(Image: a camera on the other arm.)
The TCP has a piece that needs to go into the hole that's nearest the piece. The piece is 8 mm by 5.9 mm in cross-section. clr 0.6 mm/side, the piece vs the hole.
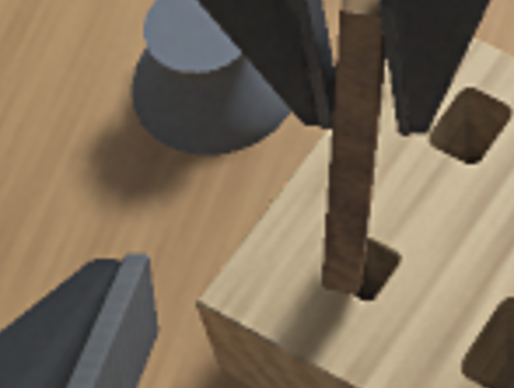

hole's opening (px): (367,270)
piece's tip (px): (343,268)
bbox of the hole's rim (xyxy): [331, 237, 402, 303]
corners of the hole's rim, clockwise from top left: (364,237), (402,257), (370,303), (331,282)
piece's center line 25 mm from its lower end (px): (351,177)
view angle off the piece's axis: 31 deg
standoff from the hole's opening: 3.4 mm
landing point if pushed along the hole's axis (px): (345,278)
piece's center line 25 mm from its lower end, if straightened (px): (326,186)
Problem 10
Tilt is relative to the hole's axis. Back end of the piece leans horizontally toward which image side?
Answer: Right
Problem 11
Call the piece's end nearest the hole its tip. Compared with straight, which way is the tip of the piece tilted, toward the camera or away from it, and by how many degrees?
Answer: Toward the camera, 2°
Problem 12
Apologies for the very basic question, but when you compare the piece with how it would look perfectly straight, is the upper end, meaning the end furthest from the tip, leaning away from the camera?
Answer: Yes
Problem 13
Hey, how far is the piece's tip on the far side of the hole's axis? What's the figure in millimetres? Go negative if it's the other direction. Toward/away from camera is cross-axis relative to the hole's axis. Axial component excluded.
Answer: -0.8
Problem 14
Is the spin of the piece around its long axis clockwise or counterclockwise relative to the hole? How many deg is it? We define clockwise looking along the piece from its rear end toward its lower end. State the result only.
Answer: 25 deg counterclockwise
